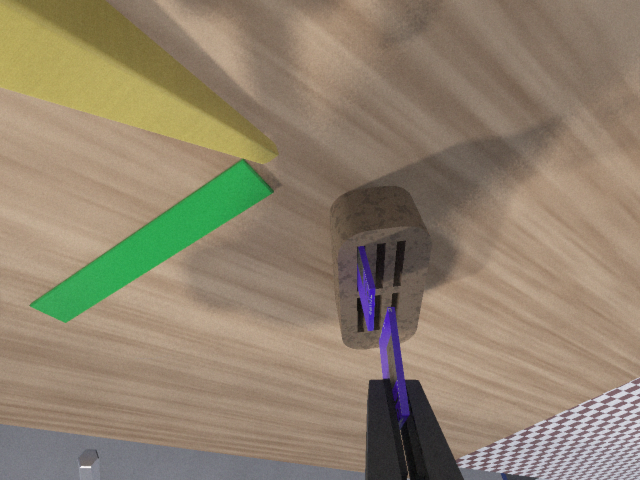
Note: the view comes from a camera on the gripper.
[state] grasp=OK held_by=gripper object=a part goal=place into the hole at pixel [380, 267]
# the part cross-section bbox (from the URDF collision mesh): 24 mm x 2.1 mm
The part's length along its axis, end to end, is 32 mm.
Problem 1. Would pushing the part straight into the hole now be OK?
No. Tilt the part's rear end 8° right and 6° to the near side, pivoting on its leading end. Turn it 4° counterclockwise, as seen from its rear end. Shift the part 3.6 mm right and 1.3 mm to the near side. Then guide it straight in.
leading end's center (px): (386, 324)
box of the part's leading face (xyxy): [378, 306, 394, 340]
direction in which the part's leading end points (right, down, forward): [0.00, -0.77, 0.64]
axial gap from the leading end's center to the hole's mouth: 23.9 mm
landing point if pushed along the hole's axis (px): (371, 272)
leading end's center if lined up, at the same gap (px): (396, 319)
